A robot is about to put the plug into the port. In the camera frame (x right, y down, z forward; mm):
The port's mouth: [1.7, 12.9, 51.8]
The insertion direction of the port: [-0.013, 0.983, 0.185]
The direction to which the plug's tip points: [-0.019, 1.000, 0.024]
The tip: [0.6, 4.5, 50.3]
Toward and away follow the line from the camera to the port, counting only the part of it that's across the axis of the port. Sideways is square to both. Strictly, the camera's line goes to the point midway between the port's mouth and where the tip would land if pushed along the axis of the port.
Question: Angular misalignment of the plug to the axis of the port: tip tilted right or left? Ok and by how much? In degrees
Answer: left, 0.1°
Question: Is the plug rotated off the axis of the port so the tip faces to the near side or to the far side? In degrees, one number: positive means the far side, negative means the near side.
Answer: -9.3
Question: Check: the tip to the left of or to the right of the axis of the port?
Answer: left
